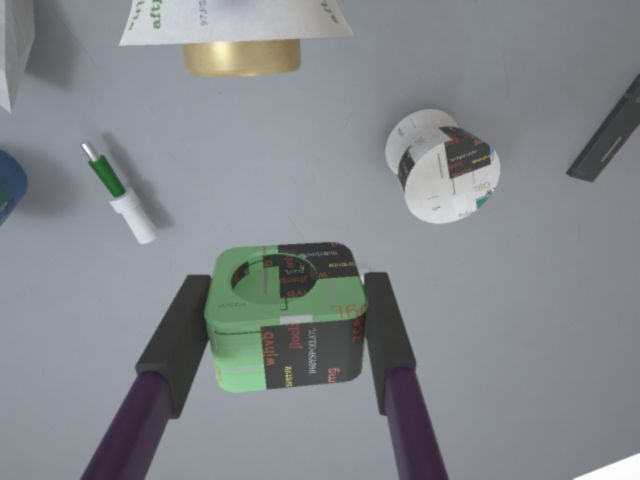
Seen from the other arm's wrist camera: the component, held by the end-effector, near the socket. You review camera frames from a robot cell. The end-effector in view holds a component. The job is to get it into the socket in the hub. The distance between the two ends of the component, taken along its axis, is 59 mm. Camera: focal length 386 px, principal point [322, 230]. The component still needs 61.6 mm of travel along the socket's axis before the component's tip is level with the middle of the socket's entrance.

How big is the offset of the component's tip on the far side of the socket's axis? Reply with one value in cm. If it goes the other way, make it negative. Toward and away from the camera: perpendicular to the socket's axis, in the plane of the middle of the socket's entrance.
-0.01

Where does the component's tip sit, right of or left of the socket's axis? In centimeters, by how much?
0.35 cm left

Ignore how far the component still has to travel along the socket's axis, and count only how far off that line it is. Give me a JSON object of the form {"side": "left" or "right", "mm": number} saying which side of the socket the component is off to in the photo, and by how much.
{"side": "left", "mm": 3.5}

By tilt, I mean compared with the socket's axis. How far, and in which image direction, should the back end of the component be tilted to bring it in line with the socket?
2° to the right

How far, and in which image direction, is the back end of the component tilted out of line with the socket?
2° to the left

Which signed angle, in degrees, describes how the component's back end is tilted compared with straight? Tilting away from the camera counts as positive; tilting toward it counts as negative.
+3°

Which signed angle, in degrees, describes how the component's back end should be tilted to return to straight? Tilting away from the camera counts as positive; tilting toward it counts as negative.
-3°
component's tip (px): [245, 71]
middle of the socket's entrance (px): [274, 274]
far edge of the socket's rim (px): [271, 251]
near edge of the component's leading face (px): [244, 76]
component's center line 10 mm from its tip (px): [240, 25]
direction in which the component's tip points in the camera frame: [0.04, 0.89, 0.45]
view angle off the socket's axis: 54°
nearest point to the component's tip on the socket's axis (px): [260, 71]
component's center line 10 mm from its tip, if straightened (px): [241, 25]
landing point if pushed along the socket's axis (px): [263, 275]
